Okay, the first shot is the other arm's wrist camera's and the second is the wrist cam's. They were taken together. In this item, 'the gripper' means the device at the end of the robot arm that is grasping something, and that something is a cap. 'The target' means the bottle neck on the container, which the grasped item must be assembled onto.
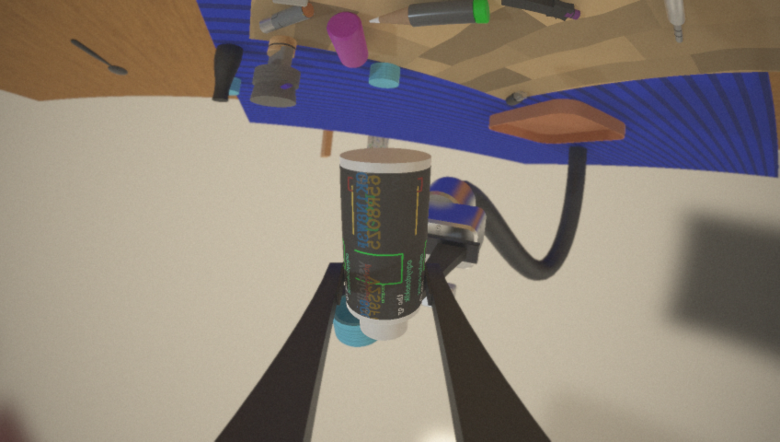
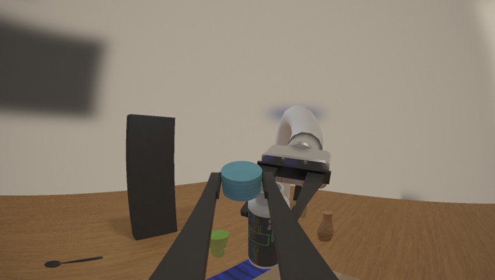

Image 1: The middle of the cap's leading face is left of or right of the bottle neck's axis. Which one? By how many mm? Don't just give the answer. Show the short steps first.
Leading end at (356, 307), bottle neck at (383, 325)
Gap along the axis ≈ 5.6 mm
Pushed straight on, it lands at (356, 301)
Its miss has a component of 27.1 px left
Scale that way ≈ 1.64 px/mm
Offset = 27.1 / 1.64 = 16.5 mm
Final answer: left, 16.5 mm
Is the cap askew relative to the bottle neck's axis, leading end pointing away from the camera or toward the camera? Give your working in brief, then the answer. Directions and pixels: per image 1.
Leading end at (356, 307)
10 mm back along its center line: (357, 318)
If it were straight, that would be at (357, 319)
The difference has a component of 0.7 px away from the camera
At about 0.93 px/mm, that's 0.7 / 0.93 = 0.8 mm
Its back end leans asin(0.8 / 10) = 5° that way, so its leading end points toward the camera
Final answer: toward
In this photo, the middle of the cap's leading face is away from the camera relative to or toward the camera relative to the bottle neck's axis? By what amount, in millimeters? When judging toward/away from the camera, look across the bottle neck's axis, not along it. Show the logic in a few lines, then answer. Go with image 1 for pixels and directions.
Image 1: leading end at (356, 307), bottle neck at (383, 325)
Image 2: leading end at (241, 189), bottle neck at (269, 187)
Let g be the gap along the axis, d the offset away from image 1's camera, and s the offset to the right in image 1
s ≈ -16.5 mm
In image 1 it looks -11.0 mm out along the axis: 0.76 g - 0.64 d - 0.04 s = -11.0
In image 2 it looks -24.2 mm across the axis (right is positive): -0.35 d + 0.94 s = -24.2
Solving: g = 5.6 mm, d = 24.8 mm
Final answer: away, 24.8 mm
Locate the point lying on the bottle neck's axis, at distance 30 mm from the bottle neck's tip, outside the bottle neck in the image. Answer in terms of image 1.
(383, 360)
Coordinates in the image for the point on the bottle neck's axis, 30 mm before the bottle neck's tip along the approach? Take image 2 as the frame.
(270, 157)
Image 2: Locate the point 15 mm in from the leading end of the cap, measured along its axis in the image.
(241, 175)
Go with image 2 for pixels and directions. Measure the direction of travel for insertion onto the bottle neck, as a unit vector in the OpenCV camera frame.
[0.01, 0.96, 0.27]
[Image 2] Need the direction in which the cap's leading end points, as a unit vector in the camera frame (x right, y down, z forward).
[-0.01, 0.93, 0.36]
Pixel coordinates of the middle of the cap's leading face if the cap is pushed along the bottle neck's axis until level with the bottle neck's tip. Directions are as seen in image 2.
(241, 195)
